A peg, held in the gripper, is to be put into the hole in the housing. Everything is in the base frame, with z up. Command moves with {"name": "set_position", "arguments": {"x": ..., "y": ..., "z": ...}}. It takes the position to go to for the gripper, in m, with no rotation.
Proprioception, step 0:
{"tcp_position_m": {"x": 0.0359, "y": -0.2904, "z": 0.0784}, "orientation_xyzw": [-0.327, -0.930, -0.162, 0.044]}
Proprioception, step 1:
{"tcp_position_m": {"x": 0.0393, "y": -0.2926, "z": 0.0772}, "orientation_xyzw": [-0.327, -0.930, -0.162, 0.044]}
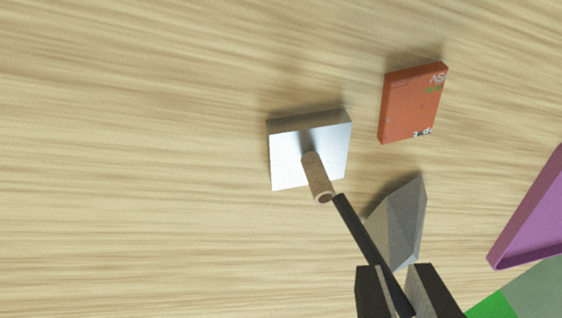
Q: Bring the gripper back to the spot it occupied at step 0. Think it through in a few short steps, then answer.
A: Now at {"x": 0.0393, "y": -0.2926, "z": 0.0772}
Move by {"x": -0.0034, "y": 0.0022, "z": 0.0012}
x: 0.0393 - 0.0034 = 0.0359
y: -0.2926 + 0.0022 = -0.2904
z: 0.0772 + 0.0012 = 0.0784
So: {"name": "set_position", "arguments": {"x": 0.0359, "y": -0.2904, "z": 0.0784}}
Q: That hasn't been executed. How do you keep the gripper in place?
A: {"name": "set_position", "arguments": {"x": 0.0393, "y": -0.2926, "z": 0.0772}}
